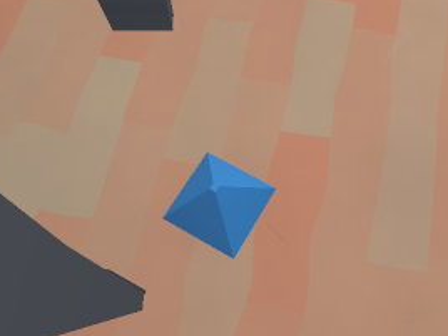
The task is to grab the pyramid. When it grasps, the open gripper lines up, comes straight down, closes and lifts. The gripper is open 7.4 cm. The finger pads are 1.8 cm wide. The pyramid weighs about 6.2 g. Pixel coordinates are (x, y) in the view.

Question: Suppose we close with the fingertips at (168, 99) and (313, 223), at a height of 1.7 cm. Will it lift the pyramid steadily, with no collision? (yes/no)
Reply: no
